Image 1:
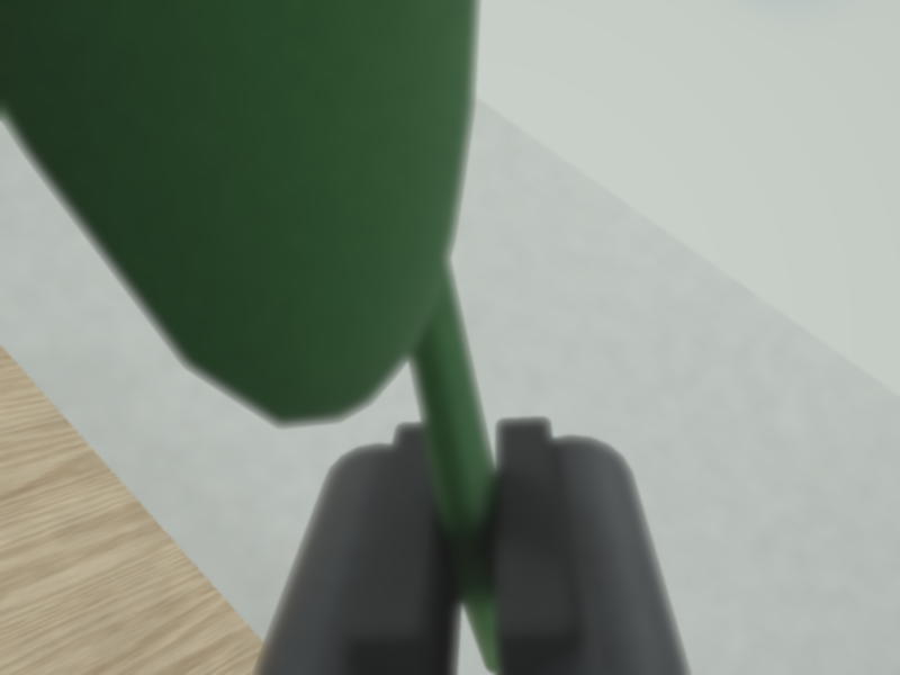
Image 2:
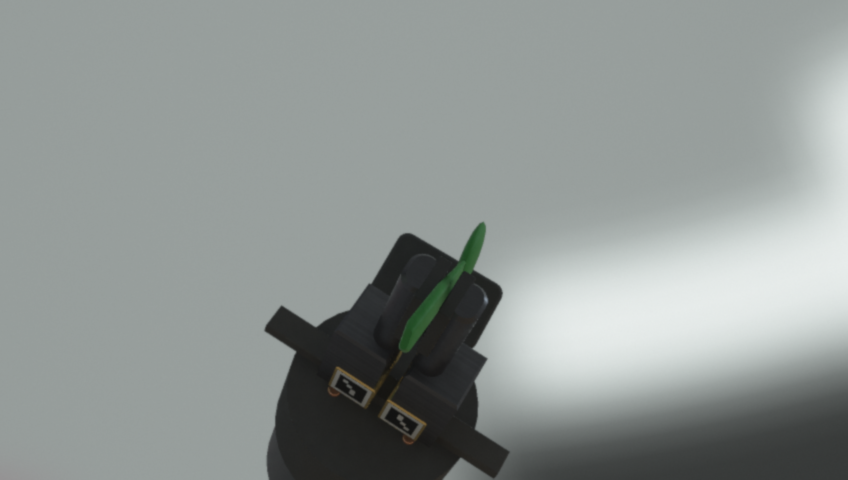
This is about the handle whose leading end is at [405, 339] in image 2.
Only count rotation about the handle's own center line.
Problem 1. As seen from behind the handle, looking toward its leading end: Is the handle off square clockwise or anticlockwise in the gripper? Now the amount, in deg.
Clockwise, 11°

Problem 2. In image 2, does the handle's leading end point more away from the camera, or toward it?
Toward

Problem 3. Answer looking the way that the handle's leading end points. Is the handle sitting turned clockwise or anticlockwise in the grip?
Clockwise
